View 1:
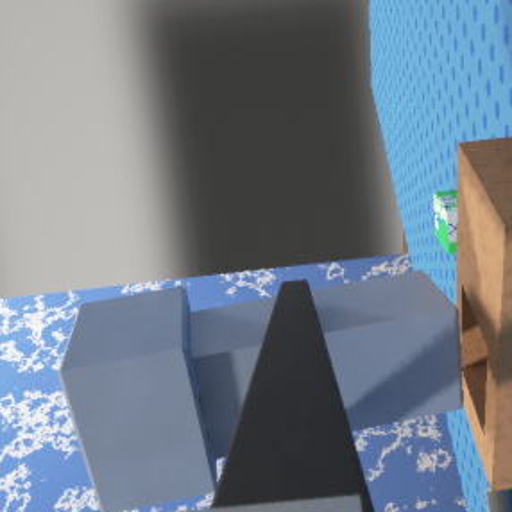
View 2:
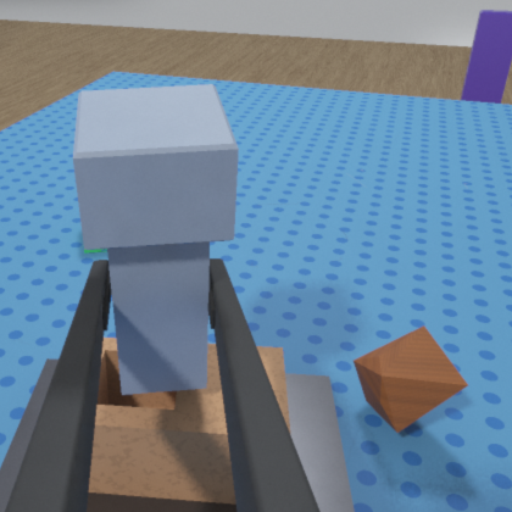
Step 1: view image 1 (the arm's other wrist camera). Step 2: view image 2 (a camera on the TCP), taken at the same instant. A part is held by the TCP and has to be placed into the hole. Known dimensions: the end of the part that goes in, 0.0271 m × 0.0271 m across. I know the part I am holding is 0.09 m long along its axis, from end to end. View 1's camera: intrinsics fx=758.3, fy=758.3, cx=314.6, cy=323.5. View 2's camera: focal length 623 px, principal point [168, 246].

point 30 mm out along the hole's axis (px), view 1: [358, 371]
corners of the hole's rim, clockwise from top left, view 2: [104, 349], [181, 354], [174, 409], [88, 403]
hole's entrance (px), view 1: [473, 359]
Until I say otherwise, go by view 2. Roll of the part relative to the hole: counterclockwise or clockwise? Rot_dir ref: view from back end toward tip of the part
counterclockwise
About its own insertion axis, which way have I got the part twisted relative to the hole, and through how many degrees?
Counterclockwise, through 10.4 degrees.
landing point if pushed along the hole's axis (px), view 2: [161, 379]
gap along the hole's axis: 7 mm
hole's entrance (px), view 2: [137, 377]
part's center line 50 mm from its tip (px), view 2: [156, 242]
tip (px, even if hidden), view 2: [161, 362]
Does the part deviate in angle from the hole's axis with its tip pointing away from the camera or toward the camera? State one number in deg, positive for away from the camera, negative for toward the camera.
7.4
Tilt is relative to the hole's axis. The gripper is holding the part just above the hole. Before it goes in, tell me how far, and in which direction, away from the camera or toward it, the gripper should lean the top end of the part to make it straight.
7.4 degrees, away from the camera
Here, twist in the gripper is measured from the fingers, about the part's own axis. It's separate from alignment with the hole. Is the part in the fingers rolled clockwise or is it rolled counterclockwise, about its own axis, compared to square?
counterclockwise
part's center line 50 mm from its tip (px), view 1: [250, 373]
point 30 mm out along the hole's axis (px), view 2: [134, 305]
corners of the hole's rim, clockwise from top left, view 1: [462, 284], [487, 348], [484, 436], [460, 368]
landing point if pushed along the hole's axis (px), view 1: [473, 333]
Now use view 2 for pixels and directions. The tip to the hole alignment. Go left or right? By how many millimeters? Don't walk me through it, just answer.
left, 8 mm
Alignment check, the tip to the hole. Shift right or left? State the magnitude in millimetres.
left, 8 mm
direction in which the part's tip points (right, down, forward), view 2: [0.02, 0.81, 0.59]
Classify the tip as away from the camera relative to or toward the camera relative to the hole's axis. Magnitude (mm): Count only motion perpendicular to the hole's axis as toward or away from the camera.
toward, 1 mm
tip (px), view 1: [444, 336]
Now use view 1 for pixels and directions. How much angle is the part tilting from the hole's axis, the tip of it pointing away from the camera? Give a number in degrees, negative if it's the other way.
5.9
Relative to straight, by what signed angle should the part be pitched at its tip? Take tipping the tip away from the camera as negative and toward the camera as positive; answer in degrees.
+5.9°
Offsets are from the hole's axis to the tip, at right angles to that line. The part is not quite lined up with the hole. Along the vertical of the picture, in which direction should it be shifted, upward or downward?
Downward
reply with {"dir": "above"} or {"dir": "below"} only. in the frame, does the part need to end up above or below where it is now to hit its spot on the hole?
{"dir": "below"}
